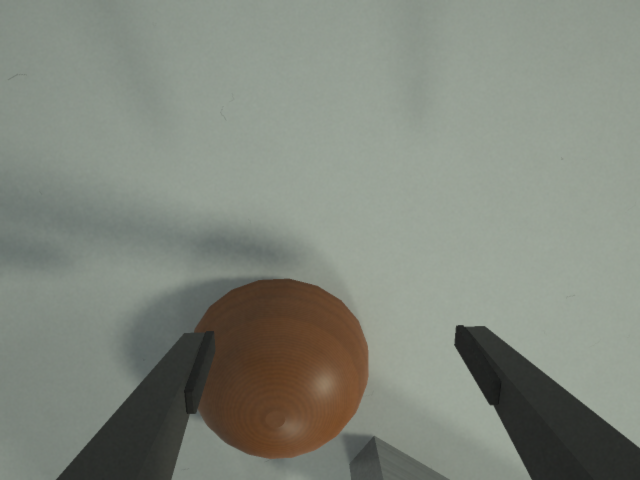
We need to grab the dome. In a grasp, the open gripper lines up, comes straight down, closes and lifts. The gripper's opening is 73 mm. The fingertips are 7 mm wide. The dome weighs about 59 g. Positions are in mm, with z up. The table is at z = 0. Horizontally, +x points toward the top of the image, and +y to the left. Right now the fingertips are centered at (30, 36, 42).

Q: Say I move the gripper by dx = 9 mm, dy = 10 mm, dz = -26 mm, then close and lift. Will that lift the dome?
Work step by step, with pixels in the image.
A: Open fingertips: (196, 279) and (405, 275)
Their height above the table: 15 mm
Way in: clear.
Between the pads: nothing. They close 6 mm to the side of it.
Answer: No

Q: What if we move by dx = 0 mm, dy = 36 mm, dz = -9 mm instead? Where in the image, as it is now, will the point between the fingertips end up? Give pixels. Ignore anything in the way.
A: (221, 325)

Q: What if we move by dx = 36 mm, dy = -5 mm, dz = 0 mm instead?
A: (353, 225)

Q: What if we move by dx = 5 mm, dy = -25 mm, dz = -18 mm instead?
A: (406, 294)

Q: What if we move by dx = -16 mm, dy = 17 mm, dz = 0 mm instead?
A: (279, 385)

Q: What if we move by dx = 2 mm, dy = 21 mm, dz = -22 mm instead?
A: (272, 302)

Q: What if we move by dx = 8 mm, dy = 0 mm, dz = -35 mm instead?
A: (329, 270)
